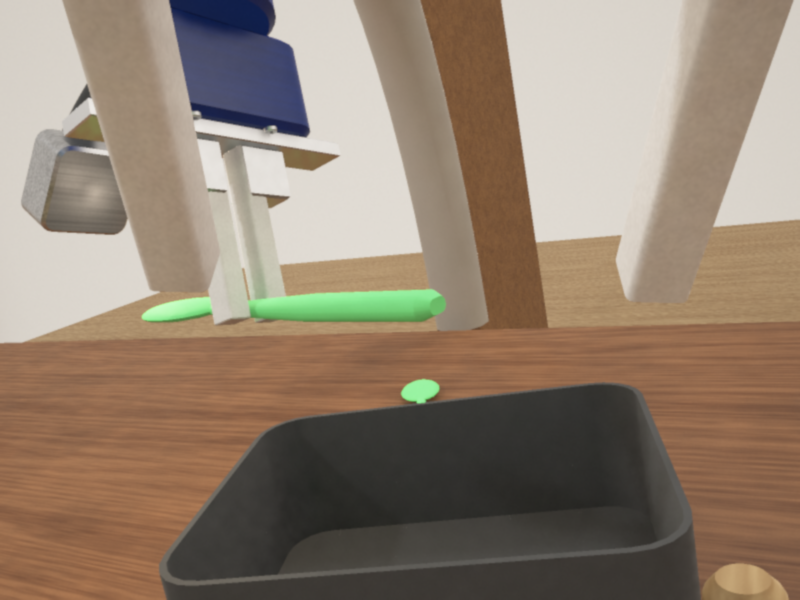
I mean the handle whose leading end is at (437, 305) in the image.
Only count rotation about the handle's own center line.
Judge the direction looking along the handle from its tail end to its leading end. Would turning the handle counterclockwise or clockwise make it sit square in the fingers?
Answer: counterclockwise
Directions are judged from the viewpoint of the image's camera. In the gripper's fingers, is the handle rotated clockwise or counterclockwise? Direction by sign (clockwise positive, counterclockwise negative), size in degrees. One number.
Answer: -15
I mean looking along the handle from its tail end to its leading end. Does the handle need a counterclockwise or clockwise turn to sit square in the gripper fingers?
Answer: counterclockwise
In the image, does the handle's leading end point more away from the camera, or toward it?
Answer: toward
